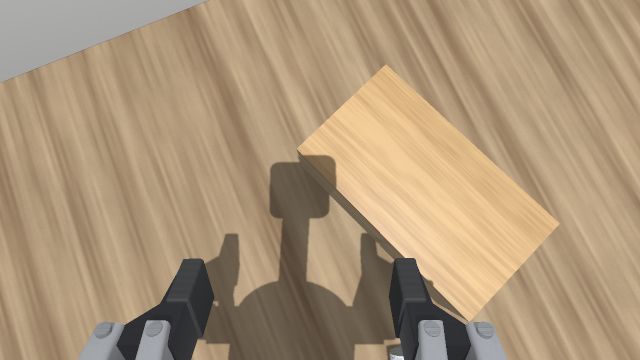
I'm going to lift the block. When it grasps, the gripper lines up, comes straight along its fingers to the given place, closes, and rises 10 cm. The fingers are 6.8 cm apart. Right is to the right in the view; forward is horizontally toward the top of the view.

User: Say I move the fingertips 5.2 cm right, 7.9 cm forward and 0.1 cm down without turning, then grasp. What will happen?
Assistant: The fingers miss it, and close on air.

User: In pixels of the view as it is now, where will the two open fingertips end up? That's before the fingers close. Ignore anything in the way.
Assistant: (346, 81) and (513, 79)

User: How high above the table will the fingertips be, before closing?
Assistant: 7.0 cm
